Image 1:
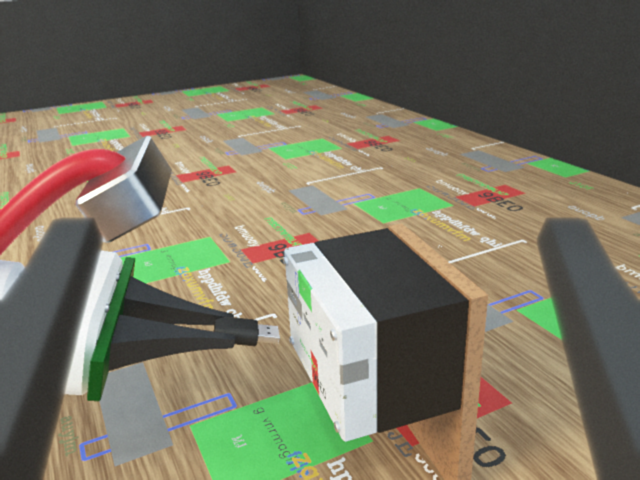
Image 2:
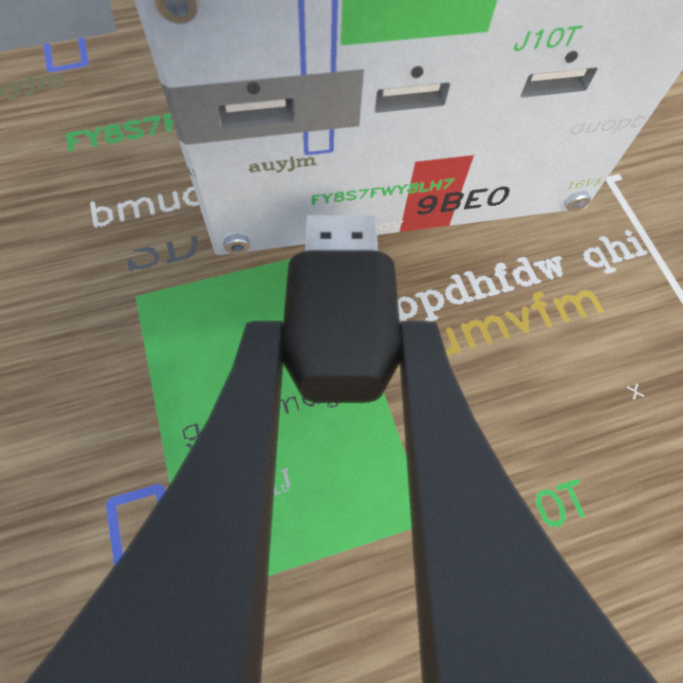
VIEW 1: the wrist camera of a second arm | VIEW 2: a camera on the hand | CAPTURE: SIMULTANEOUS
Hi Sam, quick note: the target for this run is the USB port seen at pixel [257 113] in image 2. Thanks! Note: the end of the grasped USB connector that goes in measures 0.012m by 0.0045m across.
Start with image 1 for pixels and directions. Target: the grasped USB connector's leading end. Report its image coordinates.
(278, 335)
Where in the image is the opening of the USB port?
(293, 298)
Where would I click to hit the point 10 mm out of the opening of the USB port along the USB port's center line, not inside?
(276, 302)
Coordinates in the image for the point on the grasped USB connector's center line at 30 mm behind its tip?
(224, 329)
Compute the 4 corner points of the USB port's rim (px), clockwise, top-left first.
(289, 289), (296, 299), (296, 307), (290, 296)
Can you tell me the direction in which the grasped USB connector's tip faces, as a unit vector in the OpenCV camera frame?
[0.96, 0.14, 0.23]
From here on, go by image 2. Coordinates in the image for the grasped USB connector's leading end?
(341, 224)
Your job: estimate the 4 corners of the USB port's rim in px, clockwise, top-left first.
(215, 105), (294, 97), (295, 121), (221, 129)
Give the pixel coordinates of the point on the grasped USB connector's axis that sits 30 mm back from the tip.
(341, 358)
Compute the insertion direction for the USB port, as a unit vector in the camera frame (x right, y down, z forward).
[-0.17, -0.90, 0.39]
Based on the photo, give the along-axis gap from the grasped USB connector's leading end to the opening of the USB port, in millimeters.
13.5 mm
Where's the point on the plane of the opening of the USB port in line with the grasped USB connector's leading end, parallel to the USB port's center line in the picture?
(329, 165)
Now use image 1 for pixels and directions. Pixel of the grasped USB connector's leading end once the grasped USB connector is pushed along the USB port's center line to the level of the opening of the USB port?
(300, 329)
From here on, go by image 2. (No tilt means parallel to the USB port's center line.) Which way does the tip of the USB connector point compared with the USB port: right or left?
Right
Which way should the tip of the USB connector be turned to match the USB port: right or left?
Left
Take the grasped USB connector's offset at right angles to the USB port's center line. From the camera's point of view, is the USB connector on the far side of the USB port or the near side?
The far side
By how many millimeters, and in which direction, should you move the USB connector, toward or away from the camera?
15.1 mm toward the camera
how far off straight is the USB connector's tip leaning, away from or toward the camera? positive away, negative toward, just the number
+16°
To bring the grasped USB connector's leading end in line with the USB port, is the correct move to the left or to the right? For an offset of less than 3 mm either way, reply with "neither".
Left
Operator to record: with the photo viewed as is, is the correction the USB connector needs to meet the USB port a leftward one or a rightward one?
Leftward
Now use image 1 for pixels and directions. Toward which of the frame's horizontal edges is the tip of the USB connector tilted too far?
Toward the bottom edge
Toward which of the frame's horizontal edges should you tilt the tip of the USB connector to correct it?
Toward the top edge
